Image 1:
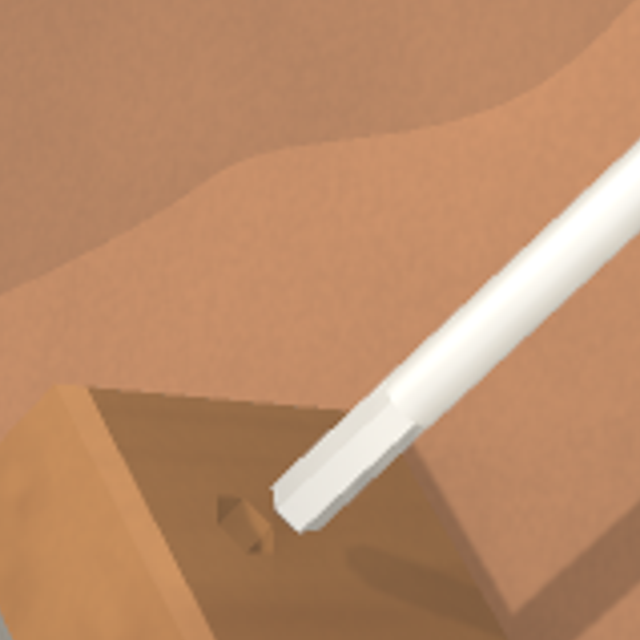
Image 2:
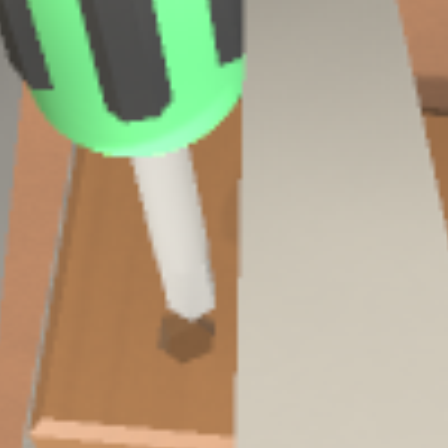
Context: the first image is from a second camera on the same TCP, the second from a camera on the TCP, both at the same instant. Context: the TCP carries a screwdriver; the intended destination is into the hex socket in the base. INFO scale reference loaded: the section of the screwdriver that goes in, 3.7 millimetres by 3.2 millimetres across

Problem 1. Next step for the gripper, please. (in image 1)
Swing the screwdriver's rear end 2° left, pivoting on its leading end. Twist it 7° clockwise, as seen from its rear end. Move the screwdriver 0.0014 m left and 0.0018 m to the near side. Then guide it straight in.
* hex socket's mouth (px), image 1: (245, 524)
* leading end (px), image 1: (293, 510)
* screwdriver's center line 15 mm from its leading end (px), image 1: (470, 343)
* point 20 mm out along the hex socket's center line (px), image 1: (477, 285)
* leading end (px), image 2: (192, 297)
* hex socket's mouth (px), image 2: (186, 334)
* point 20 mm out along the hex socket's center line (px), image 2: (149, 234)
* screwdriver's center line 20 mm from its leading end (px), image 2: (169, 196)
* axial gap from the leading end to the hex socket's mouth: 0.0017 m
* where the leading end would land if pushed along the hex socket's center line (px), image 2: (194, 305)
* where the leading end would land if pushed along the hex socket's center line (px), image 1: (273, 529)
